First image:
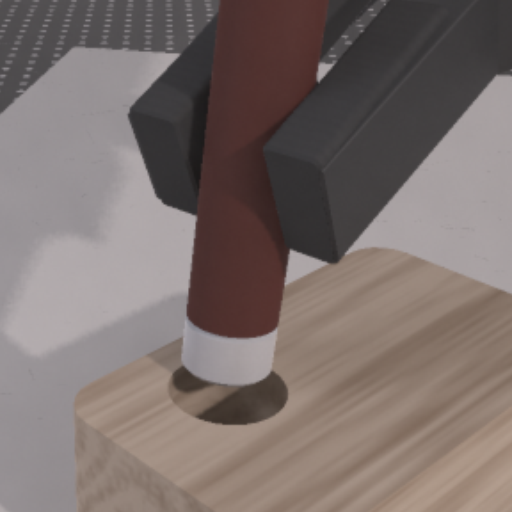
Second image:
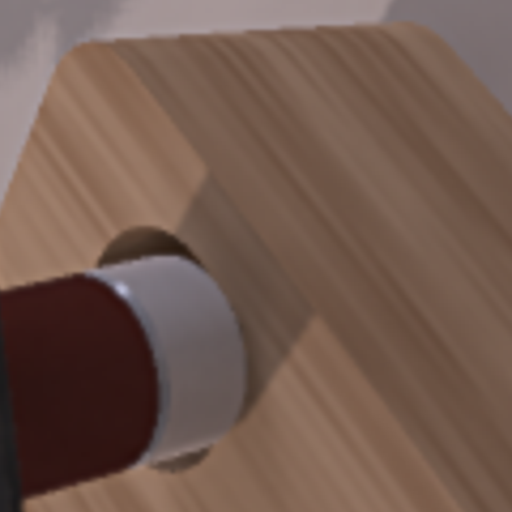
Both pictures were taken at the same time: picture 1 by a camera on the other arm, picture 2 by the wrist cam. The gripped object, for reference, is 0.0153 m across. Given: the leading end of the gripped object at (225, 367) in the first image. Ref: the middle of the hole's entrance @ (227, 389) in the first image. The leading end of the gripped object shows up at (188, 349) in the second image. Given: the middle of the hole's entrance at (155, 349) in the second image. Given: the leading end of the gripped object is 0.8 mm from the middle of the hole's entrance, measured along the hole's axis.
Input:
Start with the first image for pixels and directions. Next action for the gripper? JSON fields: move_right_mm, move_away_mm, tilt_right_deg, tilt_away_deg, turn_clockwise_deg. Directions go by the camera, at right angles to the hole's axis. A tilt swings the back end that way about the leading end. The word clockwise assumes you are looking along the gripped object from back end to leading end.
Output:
{"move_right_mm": 0.6, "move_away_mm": -5.5, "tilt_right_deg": -3, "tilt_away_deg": -4, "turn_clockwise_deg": 0}
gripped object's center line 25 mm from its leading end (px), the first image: (243, 230)
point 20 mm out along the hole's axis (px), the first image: (235, 283)
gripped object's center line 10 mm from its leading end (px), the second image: (89, 375)
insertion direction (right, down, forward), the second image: [0.89, -0.15, 0.43]
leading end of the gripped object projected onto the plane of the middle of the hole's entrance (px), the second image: (195, 348)
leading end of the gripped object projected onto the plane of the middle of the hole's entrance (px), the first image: (225, 370)

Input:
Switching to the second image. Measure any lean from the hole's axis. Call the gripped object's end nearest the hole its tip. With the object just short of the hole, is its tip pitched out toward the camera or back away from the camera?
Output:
Back away from the camera
